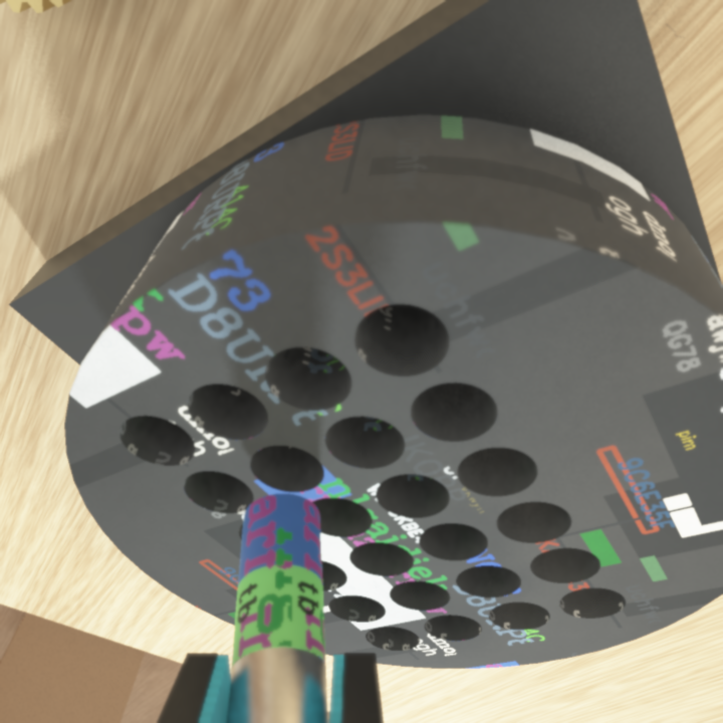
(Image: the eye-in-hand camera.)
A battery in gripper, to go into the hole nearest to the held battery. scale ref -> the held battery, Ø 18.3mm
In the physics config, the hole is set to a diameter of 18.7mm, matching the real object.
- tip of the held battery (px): [282, 517]
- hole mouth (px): [287, 469]
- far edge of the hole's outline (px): [282, 491]
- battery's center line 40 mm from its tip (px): [278, 686]
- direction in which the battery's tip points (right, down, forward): [-0.09, -0.60, 0.79]
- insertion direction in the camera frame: [0.09, -0.67, 0.74]
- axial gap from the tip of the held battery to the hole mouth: 9.8 mm
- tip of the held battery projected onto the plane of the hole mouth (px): [289, 484]
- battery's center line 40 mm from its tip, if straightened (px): [242, 694]
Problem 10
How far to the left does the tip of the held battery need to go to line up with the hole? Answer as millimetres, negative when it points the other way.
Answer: 1.4
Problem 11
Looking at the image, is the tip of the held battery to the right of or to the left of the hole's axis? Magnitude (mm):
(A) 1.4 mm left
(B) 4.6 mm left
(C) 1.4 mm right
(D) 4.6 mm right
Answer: C
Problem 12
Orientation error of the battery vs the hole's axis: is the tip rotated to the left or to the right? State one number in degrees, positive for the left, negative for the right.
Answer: 9
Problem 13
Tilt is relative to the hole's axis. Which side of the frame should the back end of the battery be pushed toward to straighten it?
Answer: Left
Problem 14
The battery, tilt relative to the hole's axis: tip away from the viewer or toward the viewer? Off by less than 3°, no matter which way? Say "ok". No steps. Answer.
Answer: away
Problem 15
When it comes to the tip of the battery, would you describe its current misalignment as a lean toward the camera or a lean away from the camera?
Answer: Away
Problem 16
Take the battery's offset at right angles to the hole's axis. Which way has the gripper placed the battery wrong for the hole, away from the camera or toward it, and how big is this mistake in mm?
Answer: Away from the camera, 5.7 mm.
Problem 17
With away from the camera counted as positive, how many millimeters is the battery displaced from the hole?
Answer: 5.7 mm
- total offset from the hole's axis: 5.9 mm
